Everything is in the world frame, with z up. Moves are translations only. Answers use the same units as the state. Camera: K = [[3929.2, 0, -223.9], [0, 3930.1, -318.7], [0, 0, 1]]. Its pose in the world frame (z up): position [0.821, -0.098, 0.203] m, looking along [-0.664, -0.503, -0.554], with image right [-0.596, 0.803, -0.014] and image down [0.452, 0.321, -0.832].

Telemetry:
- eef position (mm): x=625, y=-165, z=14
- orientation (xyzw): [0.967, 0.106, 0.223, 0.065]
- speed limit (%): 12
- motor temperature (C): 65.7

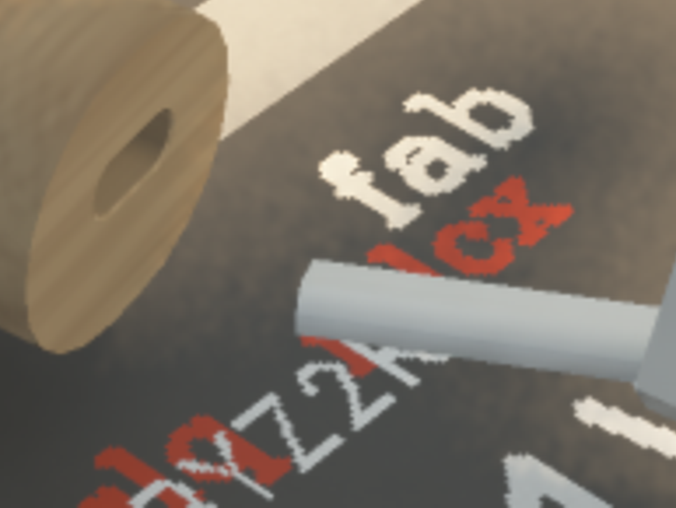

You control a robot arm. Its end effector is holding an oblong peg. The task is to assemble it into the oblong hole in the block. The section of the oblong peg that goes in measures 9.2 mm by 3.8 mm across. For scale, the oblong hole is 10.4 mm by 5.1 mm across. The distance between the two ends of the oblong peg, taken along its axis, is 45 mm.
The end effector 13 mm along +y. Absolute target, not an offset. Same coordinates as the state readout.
x=625, y=-152, z=14

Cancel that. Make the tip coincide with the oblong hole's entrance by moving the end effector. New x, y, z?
x=622, y=-181, z=16
